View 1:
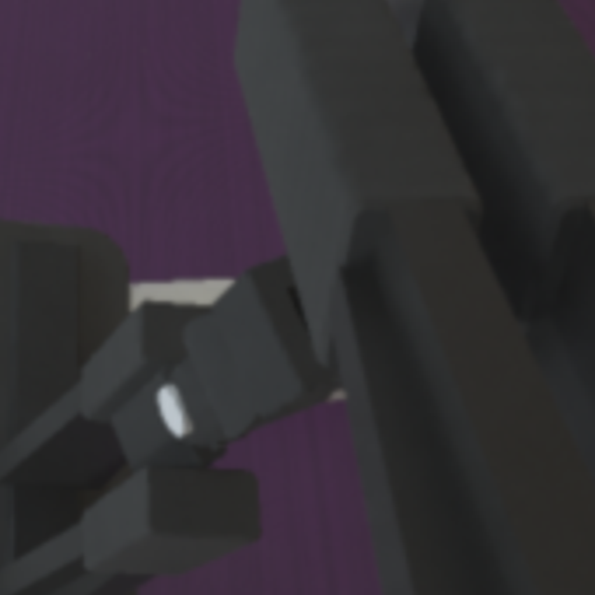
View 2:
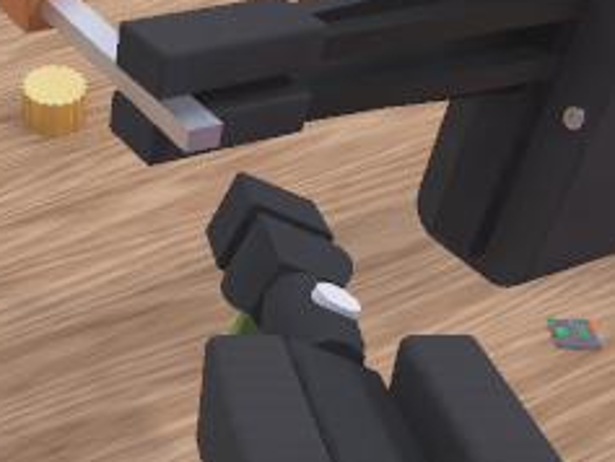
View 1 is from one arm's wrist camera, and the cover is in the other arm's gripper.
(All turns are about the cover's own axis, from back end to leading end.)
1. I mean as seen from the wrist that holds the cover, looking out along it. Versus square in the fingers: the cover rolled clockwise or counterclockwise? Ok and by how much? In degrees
23° clockwise
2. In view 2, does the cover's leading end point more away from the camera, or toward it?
Away
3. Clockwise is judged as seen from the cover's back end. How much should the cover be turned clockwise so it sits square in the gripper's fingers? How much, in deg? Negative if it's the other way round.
-23
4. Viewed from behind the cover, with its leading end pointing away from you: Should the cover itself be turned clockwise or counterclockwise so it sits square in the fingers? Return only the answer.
Counterclockwise
